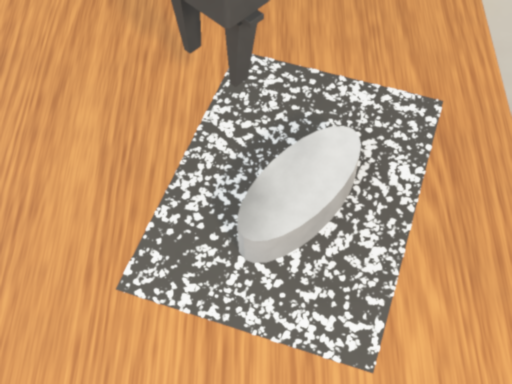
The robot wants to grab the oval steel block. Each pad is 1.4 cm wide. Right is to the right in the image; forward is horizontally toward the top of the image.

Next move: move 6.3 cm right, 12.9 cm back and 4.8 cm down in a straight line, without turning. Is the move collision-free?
No
